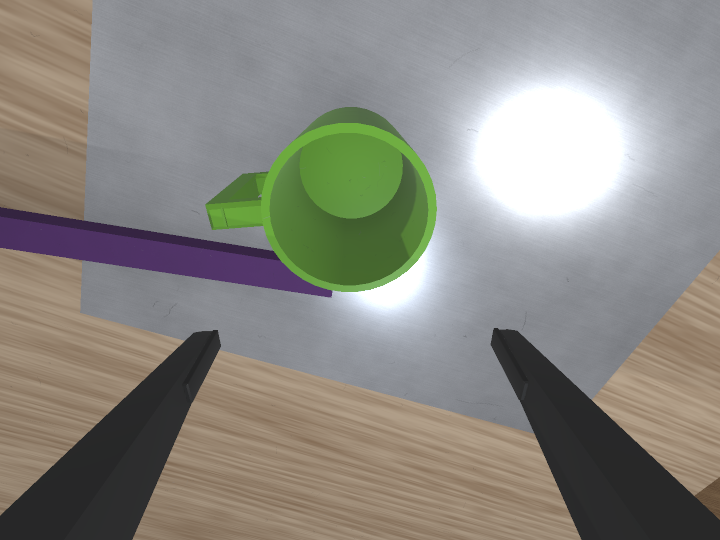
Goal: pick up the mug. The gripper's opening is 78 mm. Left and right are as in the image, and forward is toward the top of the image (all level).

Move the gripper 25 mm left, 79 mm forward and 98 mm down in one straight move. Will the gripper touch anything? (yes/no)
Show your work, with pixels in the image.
Path of the gripper's tip: (356, 336) to (295, 47)
Height above the table: 156 mm to 58 mm
Nothing is in the way.
Answer: no

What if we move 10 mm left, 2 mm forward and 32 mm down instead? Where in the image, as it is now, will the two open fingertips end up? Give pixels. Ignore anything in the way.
(219, 280) and (435, 279)
